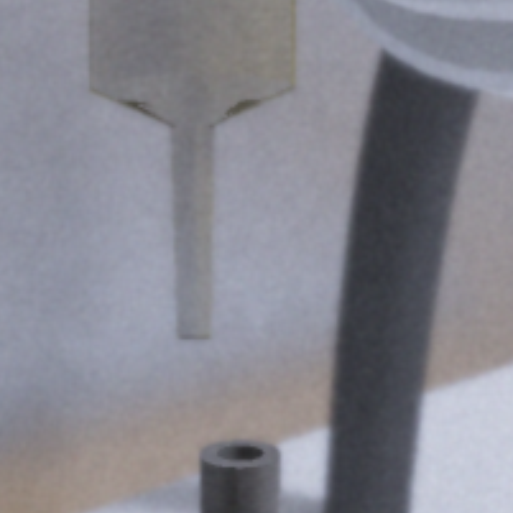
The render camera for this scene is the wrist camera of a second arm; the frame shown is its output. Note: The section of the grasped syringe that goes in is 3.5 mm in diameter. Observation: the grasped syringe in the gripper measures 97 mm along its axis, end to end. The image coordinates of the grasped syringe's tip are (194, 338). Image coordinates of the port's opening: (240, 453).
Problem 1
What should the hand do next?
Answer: Tilt the grasped syringe's tail end 7.9° toward the camera, pivoting on its tip. Shift the grasped syringe 4 mm right and 2 mm away from the camera. Then slide it straight in.
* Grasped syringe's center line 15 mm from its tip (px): (192, 150)
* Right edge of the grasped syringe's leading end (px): (212, 338)
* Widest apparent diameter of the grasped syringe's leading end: 35 px
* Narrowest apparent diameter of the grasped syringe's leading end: 3 px
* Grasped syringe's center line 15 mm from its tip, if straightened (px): (191, 150)
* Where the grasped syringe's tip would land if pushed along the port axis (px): (196, 461)
